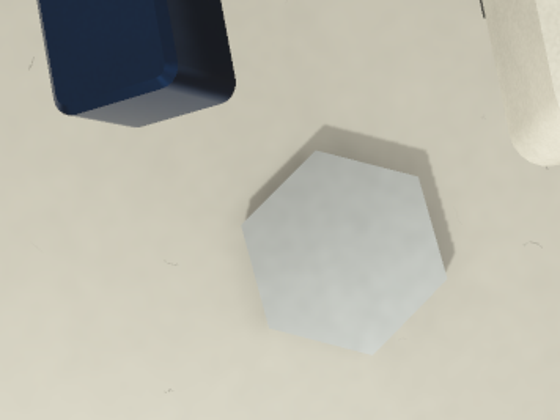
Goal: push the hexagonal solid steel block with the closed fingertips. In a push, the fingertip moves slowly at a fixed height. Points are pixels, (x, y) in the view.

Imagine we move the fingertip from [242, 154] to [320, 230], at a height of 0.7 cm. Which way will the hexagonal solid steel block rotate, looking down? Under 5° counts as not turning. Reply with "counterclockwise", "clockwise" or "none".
none
